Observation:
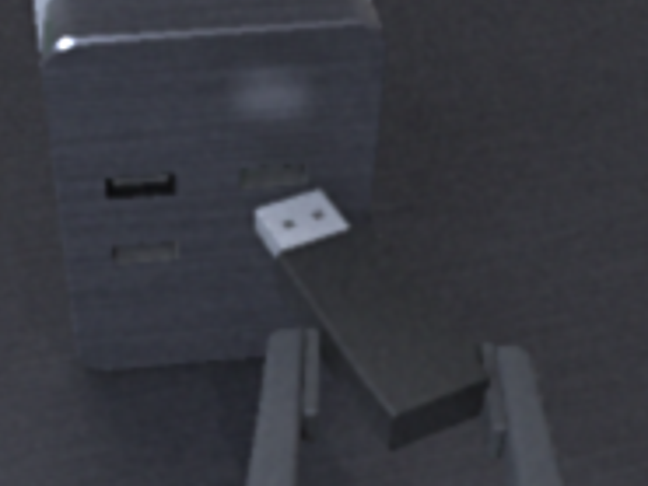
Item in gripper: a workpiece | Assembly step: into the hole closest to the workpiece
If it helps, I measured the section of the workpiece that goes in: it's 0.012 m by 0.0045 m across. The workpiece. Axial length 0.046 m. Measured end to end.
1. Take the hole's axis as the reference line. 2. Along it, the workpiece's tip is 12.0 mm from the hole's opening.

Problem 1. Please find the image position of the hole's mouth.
[274, 176]
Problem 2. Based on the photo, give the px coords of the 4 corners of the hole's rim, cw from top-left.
[240, 168], [308, 163], [307, 183], [240, 188]
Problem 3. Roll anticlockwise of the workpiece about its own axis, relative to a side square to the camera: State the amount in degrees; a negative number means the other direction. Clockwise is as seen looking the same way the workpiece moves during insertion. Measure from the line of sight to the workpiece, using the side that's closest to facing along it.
-28
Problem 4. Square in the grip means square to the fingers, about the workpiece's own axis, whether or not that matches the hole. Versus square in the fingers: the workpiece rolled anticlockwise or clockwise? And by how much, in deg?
1 degree anticlockwise
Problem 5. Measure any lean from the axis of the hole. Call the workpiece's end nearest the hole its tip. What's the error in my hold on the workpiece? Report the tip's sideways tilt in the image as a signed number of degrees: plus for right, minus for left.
-17°
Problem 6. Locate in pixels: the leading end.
[287, 208]
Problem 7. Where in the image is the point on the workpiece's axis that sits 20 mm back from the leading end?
[346, 288]
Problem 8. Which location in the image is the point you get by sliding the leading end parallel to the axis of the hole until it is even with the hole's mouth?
[276, 163]
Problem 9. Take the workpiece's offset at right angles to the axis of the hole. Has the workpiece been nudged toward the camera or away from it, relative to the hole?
Toward it
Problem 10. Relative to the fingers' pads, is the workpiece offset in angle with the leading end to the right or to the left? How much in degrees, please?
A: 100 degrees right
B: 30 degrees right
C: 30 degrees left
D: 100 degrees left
C
